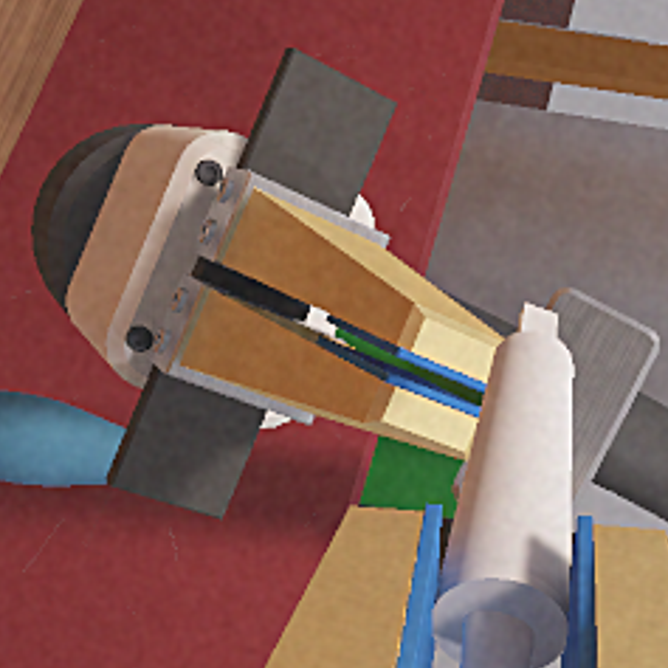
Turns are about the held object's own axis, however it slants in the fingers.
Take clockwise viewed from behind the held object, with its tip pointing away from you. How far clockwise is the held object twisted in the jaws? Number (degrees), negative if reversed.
16
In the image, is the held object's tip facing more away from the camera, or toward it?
away
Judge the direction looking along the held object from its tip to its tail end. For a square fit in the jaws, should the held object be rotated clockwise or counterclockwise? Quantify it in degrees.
clockwise, 16°
